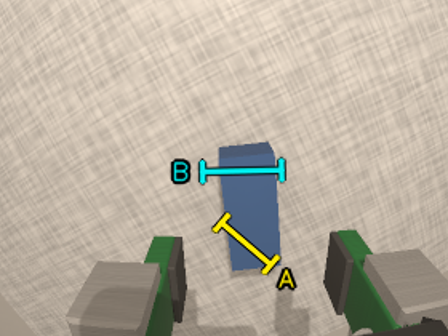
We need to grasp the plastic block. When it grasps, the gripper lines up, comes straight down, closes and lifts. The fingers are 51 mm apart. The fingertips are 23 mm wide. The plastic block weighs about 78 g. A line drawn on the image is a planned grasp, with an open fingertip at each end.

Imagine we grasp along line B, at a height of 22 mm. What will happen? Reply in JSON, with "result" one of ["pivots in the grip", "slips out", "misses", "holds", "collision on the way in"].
{"result": "holds"}
